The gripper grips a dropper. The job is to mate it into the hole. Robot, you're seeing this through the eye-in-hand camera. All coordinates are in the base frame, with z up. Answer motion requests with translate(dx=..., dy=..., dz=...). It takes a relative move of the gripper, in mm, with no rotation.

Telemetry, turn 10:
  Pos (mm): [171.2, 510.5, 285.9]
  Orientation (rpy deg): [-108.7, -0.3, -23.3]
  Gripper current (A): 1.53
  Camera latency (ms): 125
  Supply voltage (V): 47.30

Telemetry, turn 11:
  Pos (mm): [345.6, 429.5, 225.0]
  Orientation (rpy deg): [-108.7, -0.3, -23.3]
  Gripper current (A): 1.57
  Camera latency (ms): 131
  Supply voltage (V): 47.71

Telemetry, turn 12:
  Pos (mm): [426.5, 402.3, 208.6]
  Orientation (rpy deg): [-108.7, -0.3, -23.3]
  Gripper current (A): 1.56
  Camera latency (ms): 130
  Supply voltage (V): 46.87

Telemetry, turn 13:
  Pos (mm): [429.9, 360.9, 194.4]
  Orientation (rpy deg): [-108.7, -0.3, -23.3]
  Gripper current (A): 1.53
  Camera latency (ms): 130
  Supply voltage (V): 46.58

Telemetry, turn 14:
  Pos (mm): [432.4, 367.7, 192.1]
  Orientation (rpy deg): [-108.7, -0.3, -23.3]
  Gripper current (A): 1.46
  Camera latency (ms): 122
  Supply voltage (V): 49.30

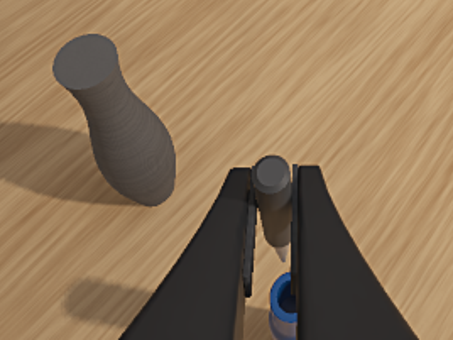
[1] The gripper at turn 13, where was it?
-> [429.9, 360.9, 194.4]

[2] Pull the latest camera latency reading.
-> 122 ms

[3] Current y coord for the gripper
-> 367.7

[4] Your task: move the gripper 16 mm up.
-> translate(dx=0.0, dy=0.0, dz=16.0)
